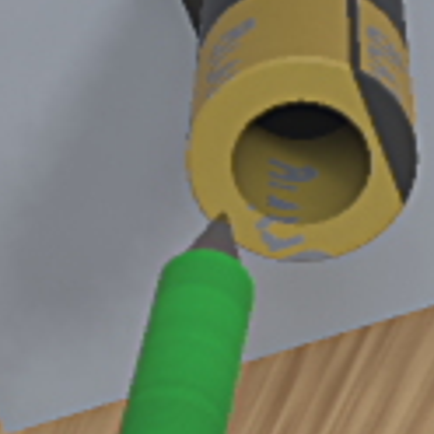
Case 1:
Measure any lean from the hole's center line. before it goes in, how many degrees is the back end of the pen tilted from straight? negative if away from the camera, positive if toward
-7°

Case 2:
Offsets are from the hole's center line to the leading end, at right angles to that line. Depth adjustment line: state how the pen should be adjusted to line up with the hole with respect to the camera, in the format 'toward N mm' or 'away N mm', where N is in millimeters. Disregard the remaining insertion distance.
toward 3.5 mm

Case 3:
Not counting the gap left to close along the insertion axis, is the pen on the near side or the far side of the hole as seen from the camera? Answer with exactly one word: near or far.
far

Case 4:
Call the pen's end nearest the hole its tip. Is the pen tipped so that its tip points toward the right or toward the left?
Its tip points toward the right.

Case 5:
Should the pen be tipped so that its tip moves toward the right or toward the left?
Its tip should move toward the left.

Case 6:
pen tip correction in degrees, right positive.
-5

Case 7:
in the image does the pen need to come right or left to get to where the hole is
right

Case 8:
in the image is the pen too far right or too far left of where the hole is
too far left
